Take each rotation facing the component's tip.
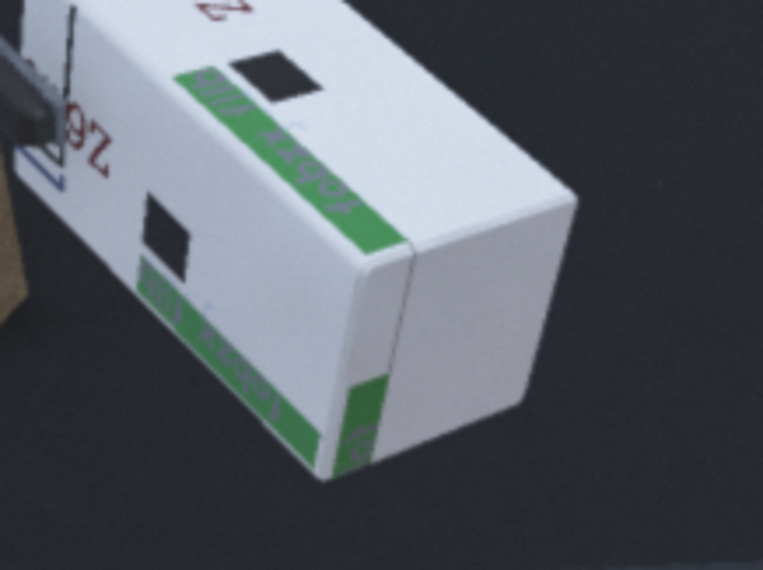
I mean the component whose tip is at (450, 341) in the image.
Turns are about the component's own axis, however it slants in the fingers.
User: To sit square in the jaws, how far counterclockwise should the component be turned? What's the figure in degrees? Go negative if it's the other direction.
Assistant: 4.8
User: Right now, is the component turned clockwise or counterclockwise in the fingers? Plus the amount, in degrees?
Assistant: 4.8° clockwise
